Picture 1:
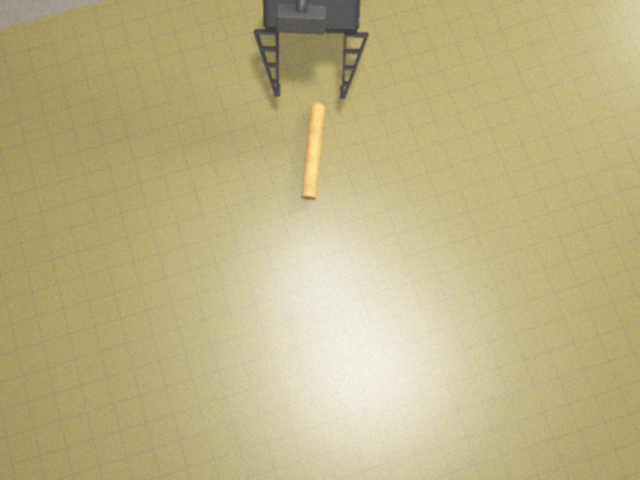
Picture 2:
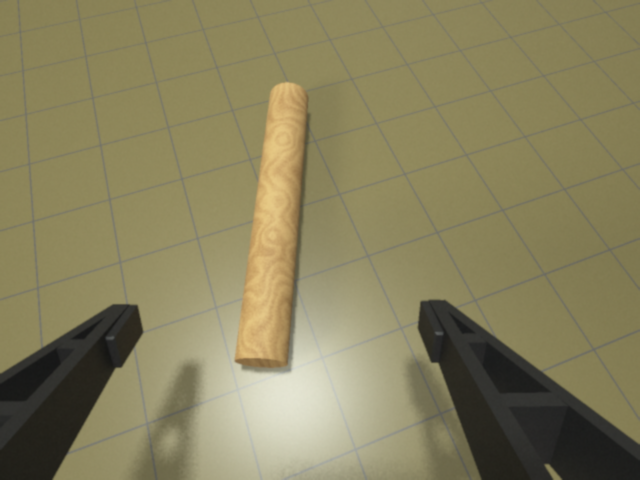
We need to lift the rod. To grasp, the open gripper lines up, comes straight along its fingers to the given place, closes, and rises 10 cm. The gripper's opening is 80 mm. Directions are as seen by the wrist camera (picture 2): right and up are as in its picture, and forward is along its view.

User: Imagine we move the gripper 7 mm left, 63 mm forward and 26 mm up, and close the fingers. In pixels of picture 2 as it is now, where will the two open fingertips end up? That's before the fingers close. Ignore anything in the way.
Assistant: (187, 231) and (368, 229)

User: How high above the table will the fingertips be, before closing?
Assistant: 8 mm

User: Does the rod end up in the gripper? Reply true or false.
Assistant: true
